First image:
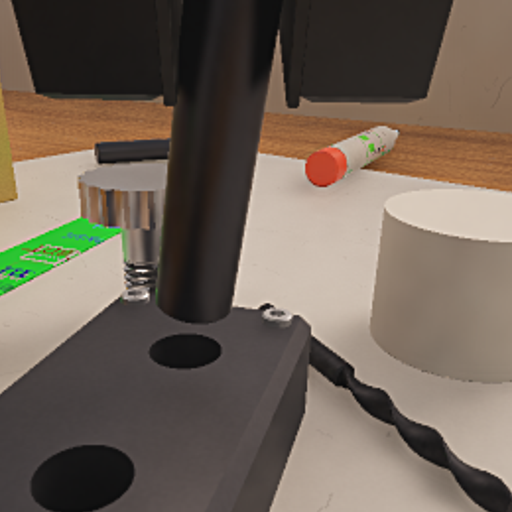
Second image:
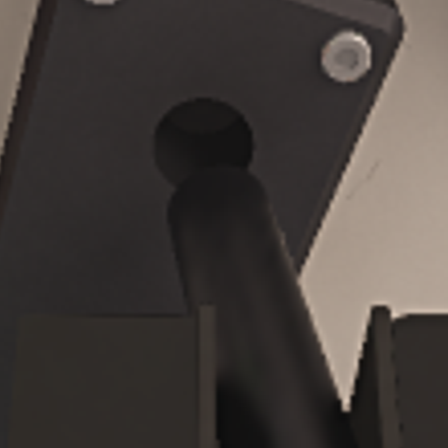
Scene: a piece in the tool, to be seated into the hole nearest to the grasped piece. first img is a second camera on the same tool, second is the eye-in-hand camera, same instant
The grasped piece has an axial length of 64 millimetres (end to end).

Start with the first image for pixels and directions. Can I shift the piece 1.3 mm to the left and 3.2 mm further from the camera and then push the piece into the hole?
Not yet. Tilt the piece's rear end 7.6 deg to the left and 4.2 deg further from the camera, pivoting on its tip. Then make that move, and guide it straight in.
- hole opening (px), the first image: (185, 350)
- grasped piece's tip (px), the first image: (193, 306)
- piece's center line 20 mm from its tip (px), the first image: (211, 167)
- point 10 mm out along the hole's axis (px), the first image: (183, 290)
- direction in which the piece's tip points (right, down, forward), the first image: [-0.15, 0.86, 0.48]
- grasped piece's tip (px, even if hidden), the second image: (217, 210)
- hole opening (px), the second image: (202, 147)
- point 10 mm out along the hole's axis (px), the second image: (203, 187)
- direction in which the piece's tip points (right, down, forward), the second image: [-0.11, -0.65, 0.75]
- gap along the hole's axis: 9.0 mm
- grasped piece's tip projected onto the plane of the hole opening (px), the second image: (216, 173)
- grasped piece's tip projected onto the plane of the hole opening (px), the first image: (194, 360)
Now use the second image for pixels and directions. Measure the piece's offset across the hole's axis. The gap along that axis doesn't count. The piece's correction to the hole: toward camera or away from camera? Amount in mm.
Toward camera, 3.2 mm.
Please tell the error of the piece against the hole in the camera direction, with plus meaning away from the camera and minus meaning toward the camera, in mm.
+3.2 mm
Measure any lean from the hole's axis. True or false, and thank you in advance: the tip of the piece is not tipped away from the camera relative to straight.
True
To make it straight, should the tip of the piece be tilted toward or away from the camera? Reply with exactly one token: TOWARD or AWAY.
AWAY
